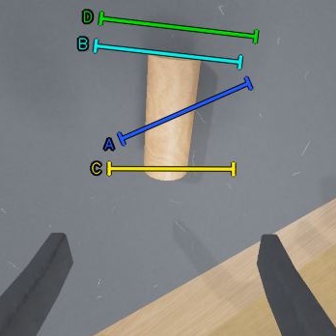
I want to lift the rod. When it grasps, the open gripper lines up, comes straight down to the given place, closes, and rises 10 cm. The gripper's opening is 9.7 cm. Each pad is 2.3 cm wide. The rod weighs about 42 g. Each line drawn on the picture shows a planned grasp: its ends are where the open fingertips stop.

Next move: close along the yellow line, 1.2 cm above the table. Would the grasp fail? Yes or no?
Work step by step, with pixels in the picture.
Open fingertips: (109, 168) and (233, 169)
Way in: clear.
The fingers overlap it by 2.1 cm from their tips.
Width at the pads: 3.2 cm
Once gripped, the pads press on it head-on.
Weight: about 42 g
Center of mass: (169, 117), 3.9 cm horizontally from the middle of where it's gripped
The pads can hold that.
Answer: No
